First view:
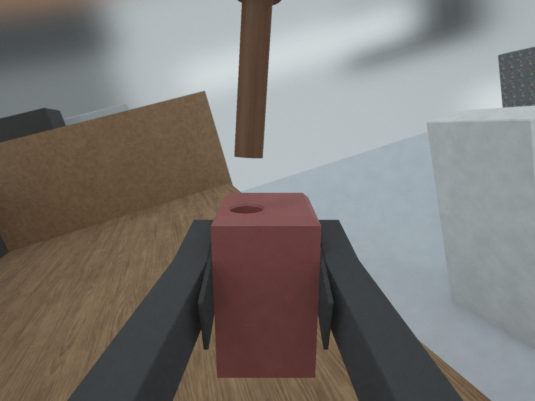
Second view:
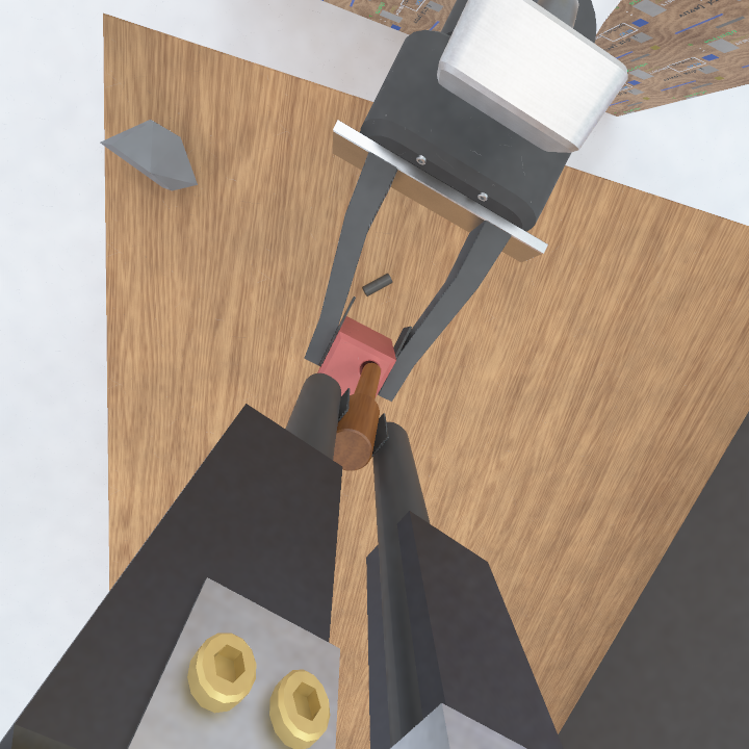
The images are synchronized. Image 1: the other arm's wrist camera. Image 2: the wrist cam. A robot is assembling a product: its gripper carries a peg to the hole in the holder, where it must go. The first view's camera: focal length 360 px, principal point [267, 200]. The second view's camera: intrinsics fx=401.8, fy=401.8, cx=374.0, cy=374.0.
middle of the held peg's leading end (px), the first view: [248, 157]
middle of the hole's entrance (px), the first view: [246, 208]
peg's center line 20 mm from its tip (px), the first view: [252, 83]
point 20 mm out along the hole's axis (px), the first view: [245, 141]
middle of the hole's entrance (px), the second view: [369, 370]
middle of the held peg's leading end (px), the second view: [371, 371]
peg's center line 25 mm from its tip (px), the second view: [365, 392]
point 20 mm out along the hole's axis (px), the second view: [369, 383]
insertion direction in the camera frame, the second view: [-0.01, -0.29, 0.96]
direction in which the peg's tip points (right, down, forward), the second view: [0.09, -0.33, 0.94]
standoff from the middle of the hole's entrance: 16.1 mm
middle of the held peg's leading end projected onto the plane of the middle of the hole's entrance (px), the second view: [371, 362]
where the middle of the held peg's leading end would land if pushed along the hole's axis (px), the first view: [249, 212]
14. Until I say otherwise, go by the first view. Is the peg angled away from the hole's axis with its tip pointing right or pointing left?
left
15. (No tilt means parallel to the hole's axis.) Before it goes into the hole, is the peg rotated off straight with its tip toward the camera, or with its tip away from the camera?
It's rotated with its tip toward the camera.
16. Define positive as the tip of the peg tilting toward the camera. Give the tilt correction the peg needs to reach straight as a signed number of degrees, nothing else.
-5
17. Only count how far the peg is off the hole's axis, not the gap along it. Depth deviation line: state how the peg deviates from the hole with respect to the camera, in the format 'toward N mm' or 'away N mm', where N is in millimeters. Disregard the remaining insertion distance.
toward 4.4 mm
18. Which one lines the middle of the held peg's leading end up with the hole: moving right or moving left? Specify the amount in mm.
0.8 mm left
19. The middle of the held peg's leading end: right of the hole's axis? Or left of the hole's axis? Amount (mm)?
0.8 mm right
